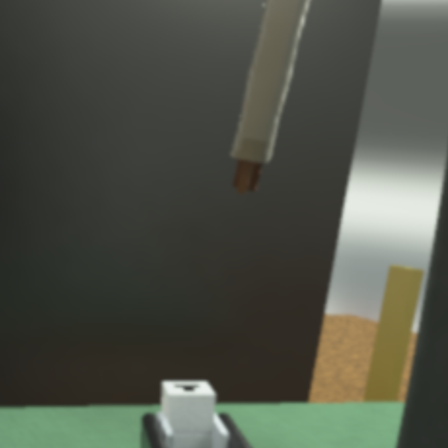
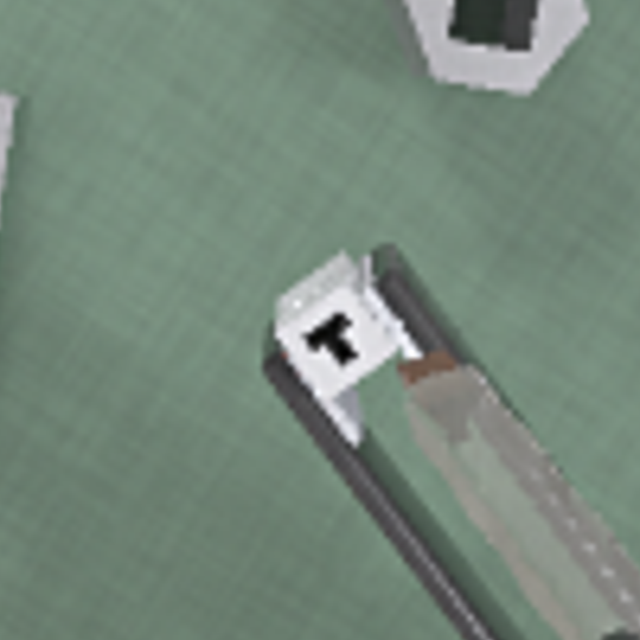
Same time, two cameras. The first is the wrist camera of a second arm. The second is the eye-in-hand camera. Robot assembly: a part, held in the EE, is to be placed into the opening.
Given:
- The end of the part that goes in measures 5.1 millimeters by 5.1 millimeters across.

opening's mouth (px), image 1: [188, 387]
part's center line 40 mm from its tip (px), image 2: [567, 561]
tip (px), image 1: [242, 190]

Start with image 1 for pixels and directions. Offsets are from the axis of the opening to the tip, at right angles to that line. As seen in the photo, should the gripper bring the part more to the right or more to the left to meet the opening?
It should bring it more to the left.

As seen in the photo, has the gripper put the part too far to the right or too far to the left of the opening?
It has put it too far to the right.
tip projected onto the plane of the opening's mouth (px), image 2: [409, 295]
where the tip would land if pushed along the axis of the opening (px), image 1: [234, 388]

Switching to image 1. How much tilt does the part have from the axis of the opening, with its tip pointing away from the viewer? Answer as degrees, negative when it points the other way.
16

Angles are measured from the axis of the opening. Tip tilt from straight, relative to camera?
16° away from the camera.

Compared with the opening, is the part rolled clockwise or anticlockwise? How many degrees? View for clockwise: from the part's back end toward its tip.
Unclear from this view: probably between 35 degrees clockwise and 1 degree anticlockwise. A closer look or another angle would help.
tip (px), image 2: [424, 377]
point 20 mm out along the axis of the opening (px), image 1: [190, 302]
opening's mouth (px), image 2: [335, 342]
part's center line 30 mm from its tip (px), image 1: [277, 44]

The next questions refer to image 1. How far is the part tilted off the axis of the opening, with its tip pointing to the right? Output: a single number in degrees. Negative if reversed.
-10

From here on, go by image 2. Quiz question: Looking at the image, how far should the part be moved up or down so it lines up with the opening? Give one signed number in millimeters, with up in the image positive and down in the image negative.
-5.8 mm

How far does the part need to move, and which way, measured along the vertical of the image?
5.8 mm toward the bottom
